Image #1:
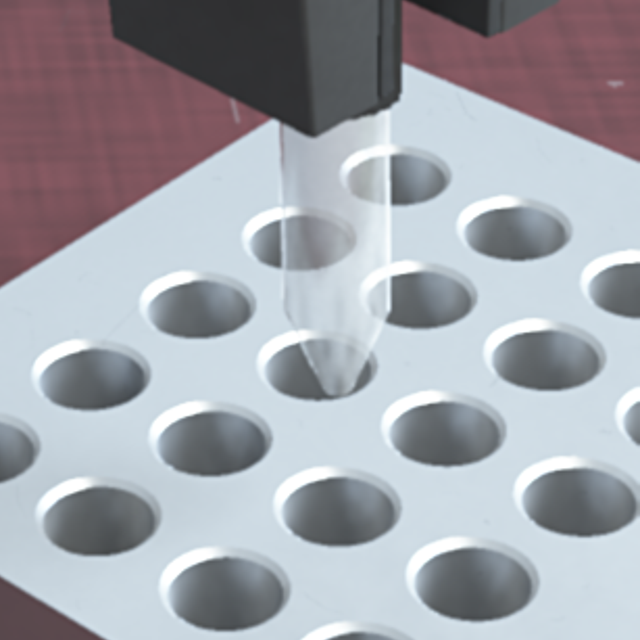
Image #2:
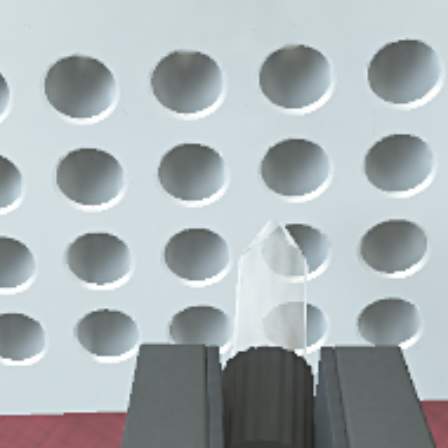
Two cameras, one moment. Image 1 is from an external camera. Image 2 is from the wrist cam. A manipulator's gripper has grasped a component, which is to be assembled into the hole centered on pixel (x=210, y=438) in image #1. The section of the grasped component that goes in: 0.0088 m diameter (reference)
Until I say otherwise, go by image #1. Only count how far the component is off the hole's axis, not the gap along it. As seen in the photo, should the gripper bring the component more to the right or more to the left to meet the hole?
It should bring it more to the left.
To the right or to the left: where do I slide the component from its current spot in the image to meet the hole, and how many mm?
To the left, 10.8 mm
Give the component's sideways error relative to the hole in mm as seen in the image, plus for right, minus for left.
+10.8 mm
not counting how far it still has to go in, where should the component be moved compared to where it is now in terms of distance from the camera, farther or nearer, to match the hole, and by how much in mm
farther, 4.9 mm
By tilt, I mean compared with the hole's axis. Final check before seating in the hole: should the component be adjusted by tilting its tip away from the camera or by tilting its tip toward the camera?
It should be adjusted by tilting its tip 7.5° away from the camera.
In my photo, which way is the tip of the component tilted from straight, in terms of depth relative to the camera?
Toward the camera
